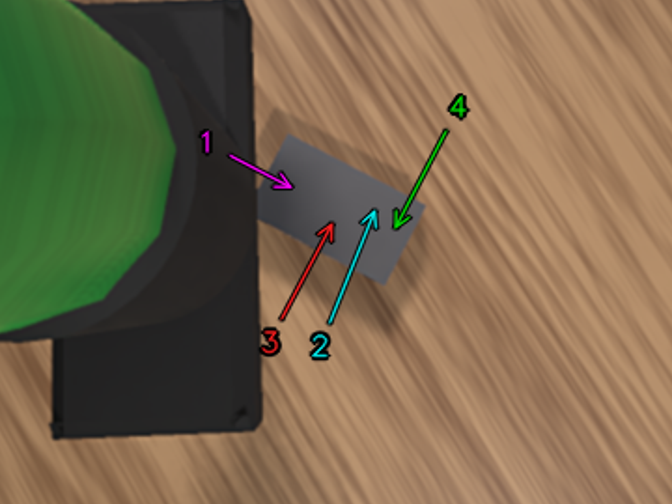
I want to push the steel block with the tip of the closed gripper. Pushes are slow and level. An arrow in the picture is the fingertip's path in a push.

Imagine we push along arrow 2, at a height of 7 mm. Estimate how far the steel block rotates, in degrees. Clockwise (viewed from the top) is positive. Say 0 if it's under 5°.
-43
